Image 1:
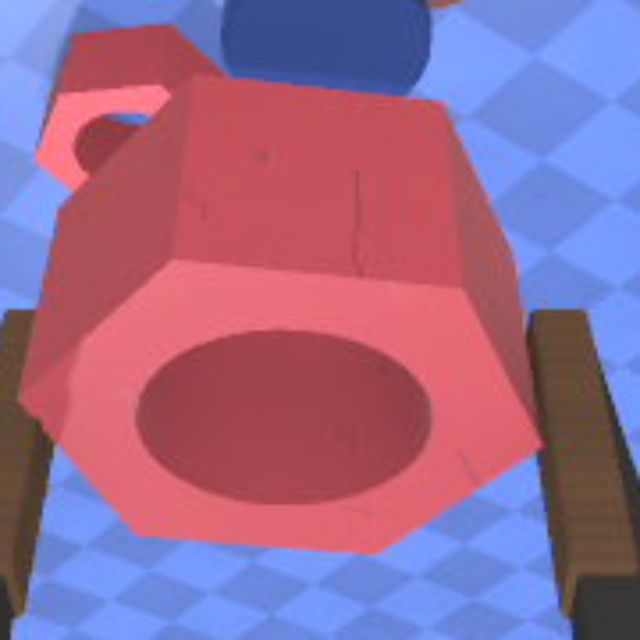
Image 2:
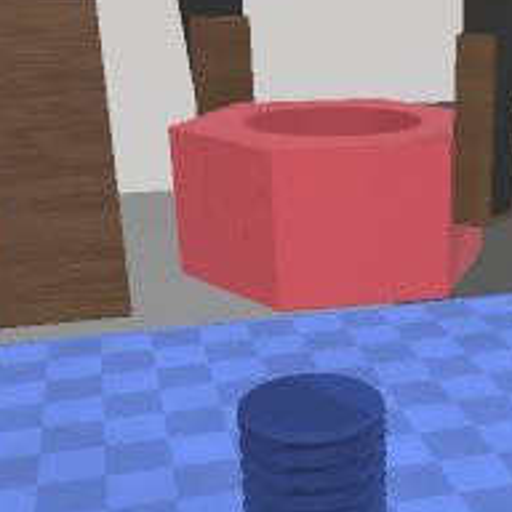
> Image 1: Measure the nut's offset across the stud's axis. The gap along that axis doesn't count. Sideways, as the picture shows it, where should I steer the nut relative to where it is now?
Further right
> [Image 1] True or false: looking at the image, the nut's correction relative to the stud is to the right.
True
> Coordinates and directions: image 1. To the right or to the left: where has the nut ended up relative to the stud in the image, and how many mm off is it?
To the left, 3.7 mm
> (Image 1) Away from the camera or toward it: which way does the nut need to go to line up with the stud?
toward
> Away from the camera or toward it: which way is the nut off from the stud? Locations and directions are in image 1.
away
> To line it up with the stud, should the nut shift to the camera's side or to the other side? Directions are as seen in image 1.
the camera's side
